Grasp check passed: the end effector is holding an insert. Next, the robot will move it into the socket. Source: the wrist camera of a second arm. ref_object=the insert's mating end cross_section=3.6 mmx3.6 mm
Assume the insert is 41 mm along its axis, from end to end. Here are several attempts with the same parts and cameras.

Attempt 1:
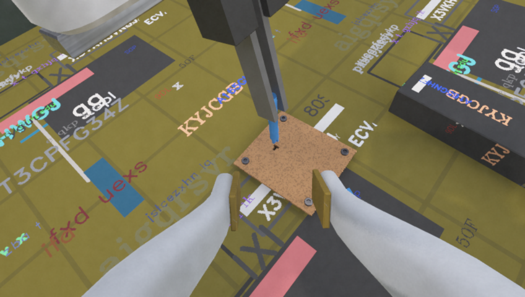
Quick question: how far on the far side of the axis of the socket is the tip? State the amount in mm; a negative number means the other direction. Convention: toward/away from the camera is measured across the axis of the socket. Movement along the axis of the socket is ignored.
0
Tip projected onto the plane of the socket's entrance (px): (275,147)

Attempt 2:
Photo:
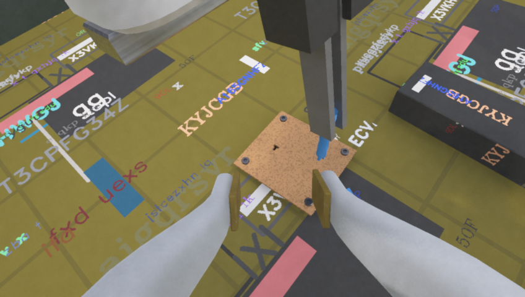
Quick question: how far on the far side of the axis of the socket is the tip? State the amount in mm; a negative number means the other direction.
-17
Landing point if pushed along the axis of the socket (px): (317,172)

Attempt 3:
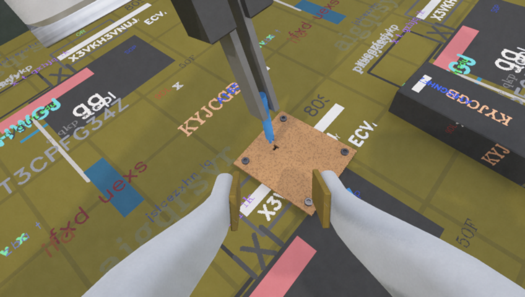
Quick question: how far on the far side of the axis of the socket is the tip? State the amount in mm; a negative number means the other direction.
2
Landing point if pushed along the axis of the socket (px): (271,145)

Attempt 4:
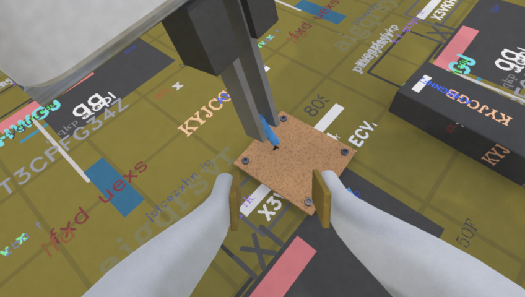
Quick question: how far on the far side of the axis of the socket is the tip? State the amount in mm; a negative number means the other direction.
-1
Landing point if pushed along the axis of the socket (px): (276,148)

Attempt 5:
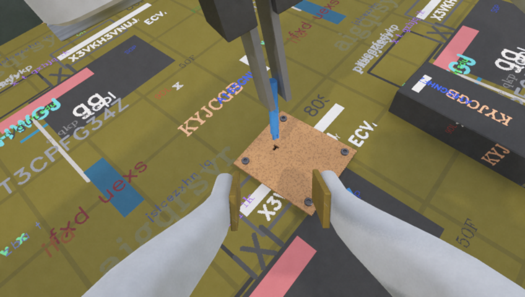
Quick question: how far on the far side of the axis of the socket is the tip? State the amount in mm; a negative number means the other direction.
1
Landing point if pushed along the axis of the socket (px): (275,146)

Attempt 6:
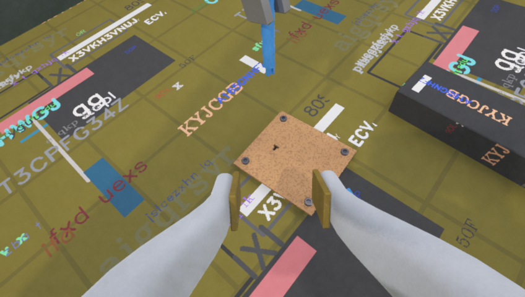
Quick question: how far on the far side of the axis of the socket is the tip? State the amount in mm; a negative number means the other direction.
1
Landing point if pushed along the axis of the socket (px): (274,146)

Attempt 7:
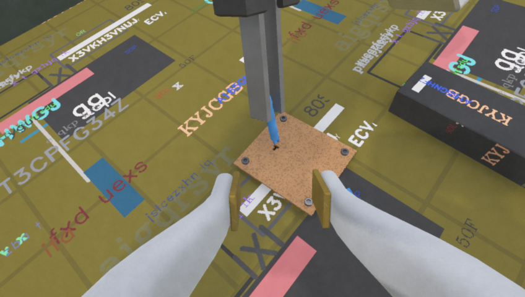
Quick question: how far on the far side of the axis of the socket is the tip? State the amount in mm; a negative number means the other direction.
1
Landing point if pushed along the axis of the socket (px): (276,146)

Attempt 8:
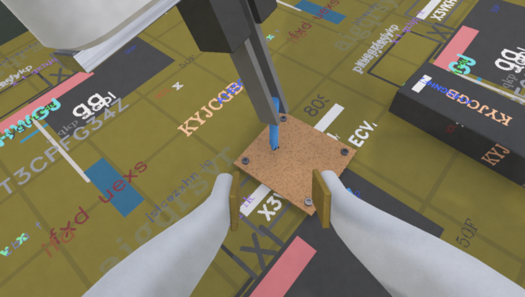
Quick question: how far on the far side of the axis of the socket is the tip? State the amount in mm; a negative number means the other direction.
-1
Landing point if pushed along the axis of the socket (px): (273,149)
